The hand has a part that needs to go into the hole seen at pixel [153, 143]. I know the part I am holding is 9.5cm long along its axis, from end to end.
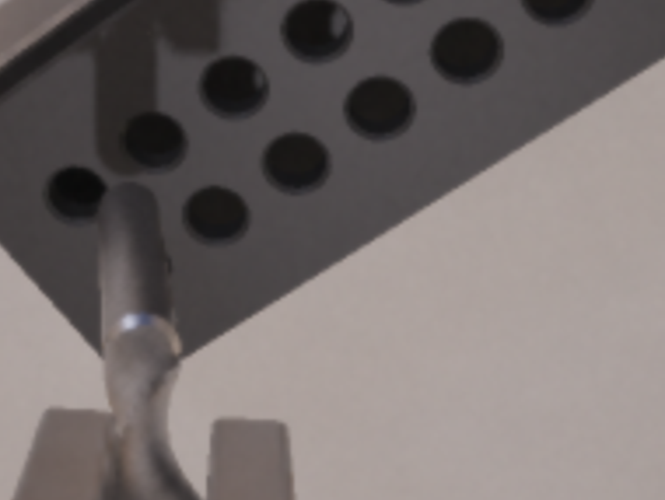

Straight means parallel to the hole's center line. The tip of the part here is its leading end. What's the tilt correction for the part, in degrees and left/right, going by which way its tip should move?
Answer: 8.6° right

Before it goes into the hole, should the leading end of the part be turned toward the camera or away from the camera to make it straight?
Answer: toward

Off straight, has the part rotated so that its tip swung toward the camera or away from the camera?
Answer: Away from the camera

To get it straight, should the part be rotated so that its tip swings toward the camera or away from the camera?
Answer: Toward the camera

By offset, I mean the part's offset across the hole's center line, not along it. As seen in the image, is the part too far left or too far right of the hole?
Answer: Too far left

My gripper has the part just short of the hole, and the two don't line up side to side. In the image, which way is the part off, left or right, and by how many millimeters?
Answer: Left, 1.6 mm

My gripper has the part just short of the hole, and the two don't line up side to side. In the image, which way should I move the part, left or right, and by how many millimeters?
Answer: Right, 1.6 mm

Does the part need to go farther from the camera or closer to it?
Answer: Closer to the camera, by 6.5 mm.

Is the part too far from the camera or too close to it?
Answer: Too far from the camera, by 6.5 mm.
